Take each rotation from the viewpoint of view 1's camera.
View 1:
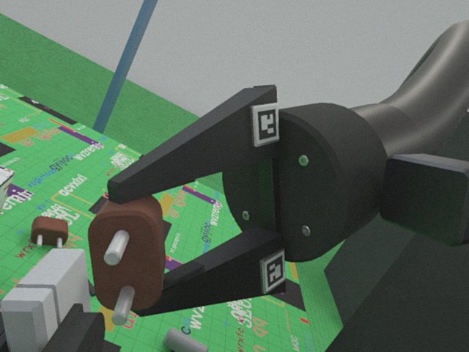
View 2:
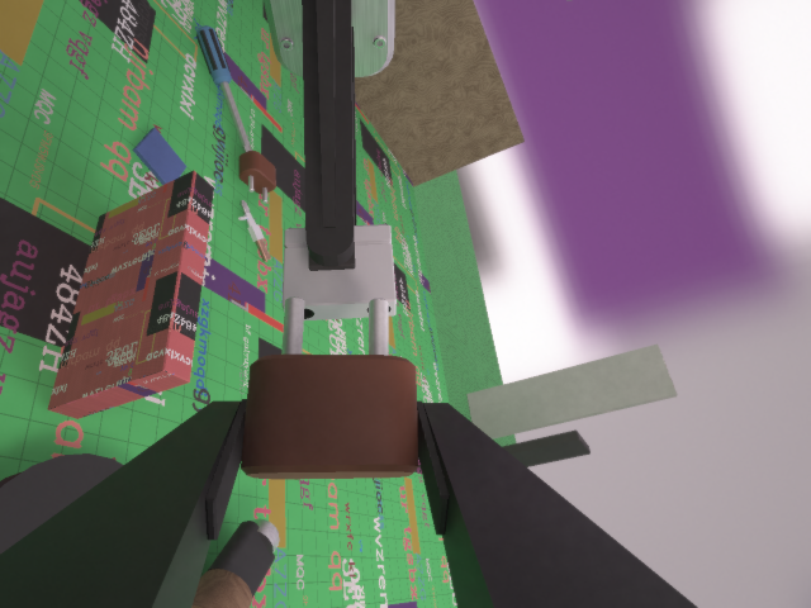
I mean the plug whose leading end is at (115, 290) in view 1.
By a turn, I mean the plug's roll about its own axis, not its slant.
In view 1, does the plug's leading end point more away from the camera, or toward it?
Toward

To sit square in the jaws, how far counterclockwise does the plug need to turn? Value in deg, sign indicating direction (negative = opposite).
3
